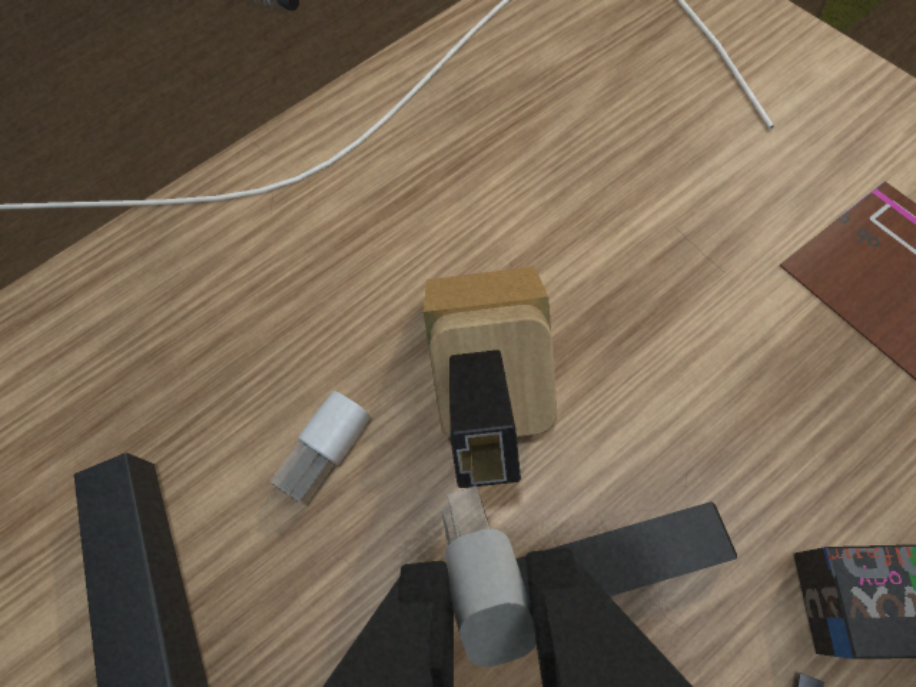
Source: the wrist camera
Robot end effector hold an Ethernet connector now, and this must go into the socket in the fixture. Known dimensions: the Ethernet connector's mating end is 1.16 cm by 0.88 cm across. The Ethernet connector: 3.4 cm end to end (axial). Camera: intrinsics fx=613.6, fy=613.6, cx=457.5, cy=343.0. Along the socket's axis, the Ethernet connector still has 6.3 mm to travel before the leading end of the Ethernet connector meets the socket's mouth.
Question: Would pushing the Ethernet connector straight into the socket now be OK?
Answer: No. Swing the Ethernet connector's tail end 7 degrees left, pivoting on its leading end. Roll it 8 degrees clockwise, as seen from its tail end. Move the Ethernet connector 0.47 cm right and 0.88 cm toward the camera. Then push it straight in.
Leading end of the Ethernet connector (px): (468, 510)
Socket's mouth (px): (486, 458)
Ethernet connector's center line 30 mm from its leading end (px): (494, 618)
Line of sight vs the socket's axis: 34 degrees
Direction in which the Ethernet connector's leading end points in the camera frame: [-0.14, -0.39, 0.91]
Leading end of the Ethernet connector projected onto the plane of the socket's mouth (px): (467, 492)
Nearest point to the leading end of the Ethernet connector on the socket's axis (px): (487, 475)
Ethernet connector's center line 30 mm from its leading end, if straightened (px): (473, 621)
